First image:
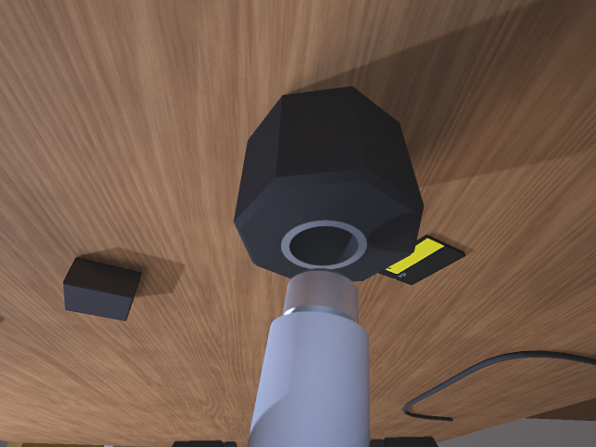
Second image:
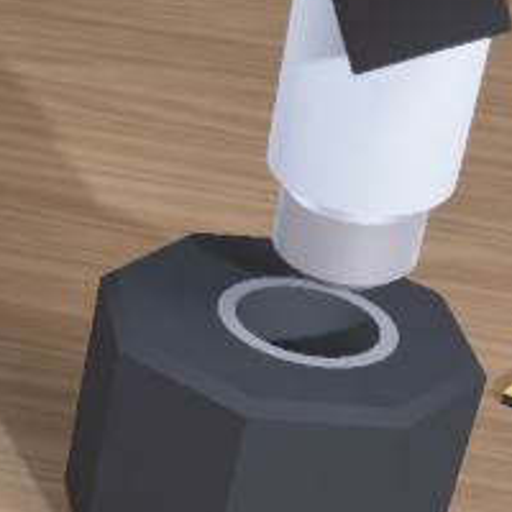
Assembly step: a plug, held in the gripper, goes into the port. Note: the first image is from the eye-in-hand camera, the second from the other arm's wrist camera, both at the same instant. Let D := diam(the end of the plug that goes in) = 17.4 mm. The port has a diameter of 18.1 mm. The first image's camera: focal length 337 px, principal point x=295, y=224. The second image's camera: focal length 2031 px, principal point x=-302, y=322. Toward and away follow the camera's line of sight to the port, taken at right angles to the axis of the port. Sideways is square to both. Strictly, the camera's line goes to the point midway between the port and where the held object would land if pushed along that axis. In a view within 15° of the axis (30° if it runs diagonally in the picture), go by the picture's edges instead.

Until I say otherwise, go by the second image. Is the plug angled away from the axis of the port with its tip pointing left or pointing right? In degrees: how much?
2° right
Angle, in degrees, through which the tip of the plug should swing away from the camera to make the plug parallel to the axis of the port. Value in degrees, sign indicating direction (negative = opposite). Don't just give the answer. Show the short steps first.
Tip at x=341, y=262
20 mm back along its center line: x=369, y=122
If it were straight, that would be at x=377, y=115
The difference has a component of 7.8 px toward the camera
At about 3.25 px/mm, that's 7.8 / 3.25 = 2.4 mm
Its back end leans asin(2.4 / 20) = 7° that way, so its tip points away from the camera
So: -7
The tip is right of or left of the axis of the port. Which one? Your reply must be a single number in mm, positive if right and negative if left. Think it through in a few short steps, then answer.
Tip at x=341, y=262, port at x=307, y=320
Gap along the axis ≈ 9.0 mm
Pushed straight in, it lands at x=325, y=324
Its miss has a component of 18.9 px right
Scale that way ≈ 8.25 px/mm
Offset = 18.9 / 8.25 = 2.3 mm
So: +2.3
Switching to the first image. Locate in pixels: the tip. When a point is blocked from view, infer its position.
x=323, y=282
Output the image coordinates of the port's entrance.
x=323, y=247
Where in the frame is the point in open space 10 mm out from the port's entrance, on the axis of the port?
x=325, y=281
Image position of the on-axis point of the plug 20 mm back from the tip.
x=316, y=362
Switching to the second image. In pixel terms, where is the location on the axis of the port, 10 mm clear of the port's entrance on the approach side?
x=323, y=251
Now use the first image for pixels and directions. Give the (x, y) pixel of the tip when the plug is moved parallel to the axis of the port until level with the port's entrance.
x=322, y=252
